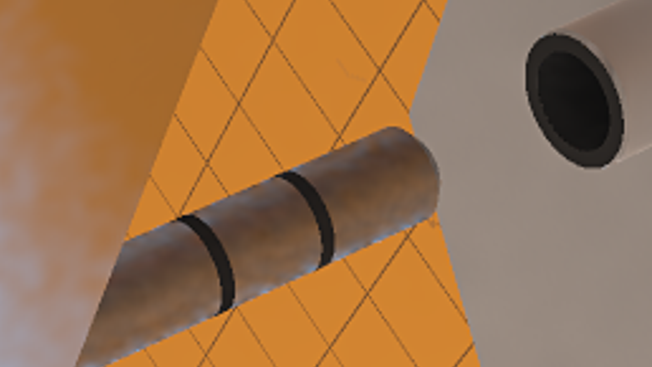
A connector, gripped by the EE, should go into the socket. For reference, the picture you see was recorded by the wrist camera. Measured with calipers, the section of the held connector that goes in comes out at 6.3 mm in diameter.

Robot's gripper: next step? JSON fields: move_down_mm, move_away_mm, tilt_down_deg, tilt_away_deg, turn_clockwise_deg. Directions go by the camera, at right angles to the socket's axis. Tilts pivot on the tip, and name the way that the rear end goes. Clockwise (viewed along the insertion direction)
{"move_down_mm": 0.3, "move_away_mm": -2.2, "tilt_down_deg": 1, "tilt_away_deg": 0, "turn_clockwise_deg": 0}
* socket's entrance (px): (573, 101)
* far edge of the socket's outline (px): (545, 114)
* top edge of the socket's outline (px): (551, 53)
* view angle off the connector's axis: 58°
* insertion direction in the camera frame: [0.84, -0.38, 0.39]
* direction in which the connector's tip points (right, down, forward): [0.84, -0.37, 0.38]
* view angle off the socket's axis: 54°
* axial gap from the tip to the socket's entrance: 11 mm
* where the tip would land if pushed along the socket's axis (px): (553, 106)
